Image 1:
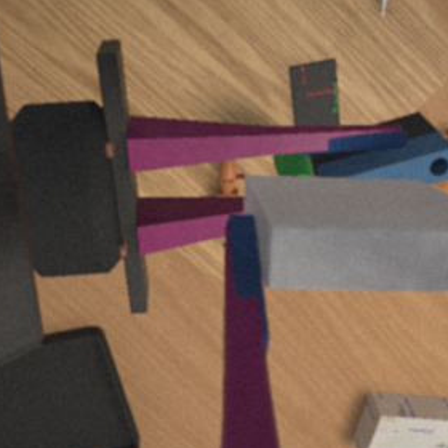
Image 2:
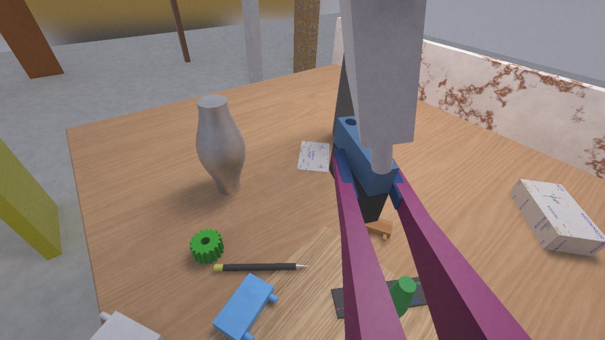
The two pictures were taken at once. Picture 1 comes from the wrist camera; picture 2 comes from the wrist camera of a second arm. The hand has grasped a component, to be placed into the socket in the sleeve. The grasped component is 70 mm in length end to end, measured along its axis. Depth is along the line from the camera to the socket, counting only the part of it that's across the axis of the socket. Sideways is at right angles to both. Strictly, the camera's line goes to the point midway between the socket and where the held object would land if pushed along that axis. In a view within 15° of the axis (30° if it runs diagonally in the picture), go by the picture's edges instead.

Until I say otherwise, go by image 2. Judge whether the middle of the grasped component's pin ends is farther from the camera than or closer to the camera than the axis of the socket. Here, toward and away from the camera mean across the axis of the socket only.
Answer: closer
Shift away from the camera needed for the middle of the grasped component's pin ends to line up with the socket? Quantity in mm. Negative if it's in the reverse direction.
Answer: +27.2
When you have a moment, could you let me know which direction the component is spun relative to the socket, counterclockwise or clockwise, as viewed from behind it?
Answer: Clockwise
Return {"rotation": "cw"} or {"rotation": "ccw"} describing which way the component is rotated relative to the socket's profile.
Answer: {"rotation": "cw"}
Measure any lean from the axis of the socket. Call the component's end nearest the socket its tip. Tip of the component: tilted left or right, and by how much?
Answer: Right by 14°
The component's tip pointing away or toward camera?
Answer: away
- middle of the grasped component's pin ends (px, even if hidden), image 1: [320, 190]
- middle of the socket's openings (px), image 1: [391, 180]
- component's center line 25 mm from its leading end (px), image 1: [340, 207]
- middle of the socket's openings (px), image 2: [365, 140]
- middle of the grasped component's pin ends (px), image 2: [373, 136]
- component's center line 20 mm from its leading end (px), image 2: [371, 77]
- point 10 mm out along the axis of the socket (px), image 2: [370, 120]
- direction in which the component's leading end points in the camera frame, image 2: [0.21, 0.72, 0.66]
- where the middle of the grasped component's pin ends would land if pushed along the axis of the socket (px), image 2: [360, 181]
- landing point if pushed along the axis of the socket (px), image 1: [308, 162]
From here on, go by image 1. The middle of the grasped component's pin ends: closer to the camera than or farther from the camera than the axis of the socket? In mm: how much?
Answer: 19.5 mm closer
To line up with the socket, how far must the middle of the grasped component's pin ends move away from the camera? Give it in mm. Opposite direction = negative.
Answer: +19.5
